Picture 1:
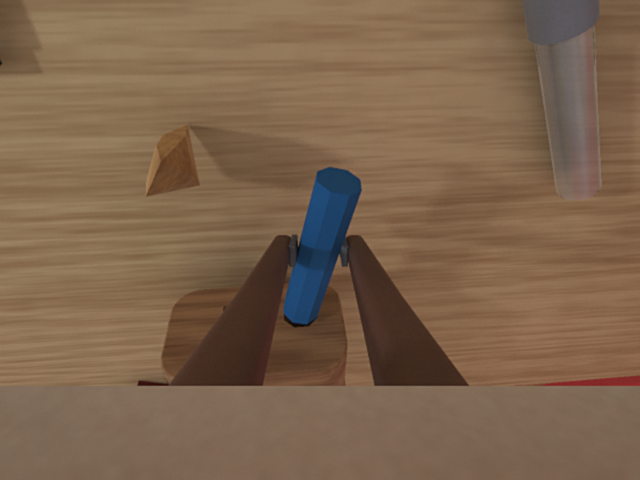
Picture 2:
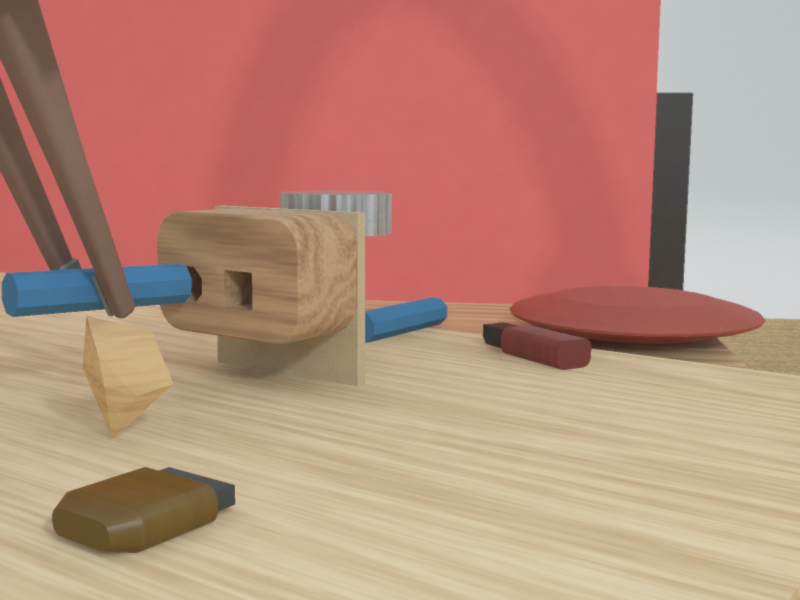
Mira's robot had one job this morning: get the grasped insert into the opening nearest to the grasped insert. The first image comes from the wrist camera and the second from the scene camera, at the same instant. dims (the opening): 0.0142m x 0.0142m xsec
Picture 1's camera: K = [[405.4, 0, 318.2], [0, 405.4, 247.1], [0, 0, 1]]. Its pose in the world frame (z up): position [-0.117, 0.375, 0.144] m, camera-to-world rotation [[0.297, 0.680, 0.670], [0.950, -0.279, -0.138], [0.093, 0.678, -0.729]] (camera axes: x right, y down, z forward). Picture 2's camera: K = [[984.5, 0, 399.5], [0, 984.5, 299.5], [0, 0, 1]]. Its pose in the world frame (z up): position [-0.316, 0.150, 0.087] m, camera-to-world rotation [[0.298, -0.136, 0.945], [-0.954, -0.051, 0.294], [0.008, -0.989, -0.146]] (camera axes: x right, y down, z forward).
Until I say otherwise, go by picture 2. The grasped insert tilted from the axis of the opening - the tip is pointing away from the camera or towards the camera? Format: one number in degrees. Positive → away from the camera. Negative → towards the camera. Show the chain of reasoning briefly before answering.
If it were straight, the grasped insert would be seen about 47° from end-on
It's seen about 60° from end-on
Its rear end leans 60 - 47 = 13° away from the camera, so its tip points towards the camera
Answer: -13

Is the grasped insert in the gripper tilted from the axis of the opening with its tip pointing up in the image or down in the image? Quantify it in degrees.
down, 3 deg

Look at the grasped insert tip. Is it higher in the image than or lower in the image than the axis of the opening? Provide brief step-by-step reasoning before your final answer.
Tip at [181, 283], opening at [188, 284]
Gap along the axis ≈ 3.5 mm
Pushed straight in, it lands at [188, 282]
Its miss has a component of 2.6 px up in the image
Scale that way ≈ 2.64 px/mm
Offset = 2.6 / 2.64 = 1.0 mm
Answer: higher
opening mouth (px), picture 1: [300, 313]
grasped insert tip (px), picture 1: [300, 309]
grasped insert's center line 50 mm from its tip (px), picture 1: [328, 216]
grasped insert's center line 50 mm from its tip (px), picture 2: [52, 292]
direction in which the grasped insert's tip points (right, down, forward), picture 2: [0.73, -0.07, 0.68]
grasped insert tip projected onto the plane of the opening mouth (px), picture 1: [300, 314]
